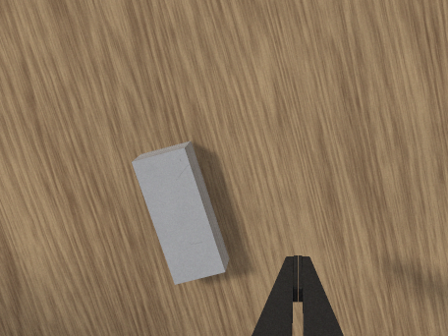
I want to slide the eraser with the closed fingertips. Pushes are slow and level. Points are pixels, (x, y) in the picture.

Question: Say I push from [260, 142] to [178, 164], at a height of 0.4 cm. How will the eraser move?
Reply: It slides, and turns counterclockwise by about 20° (seen from above).
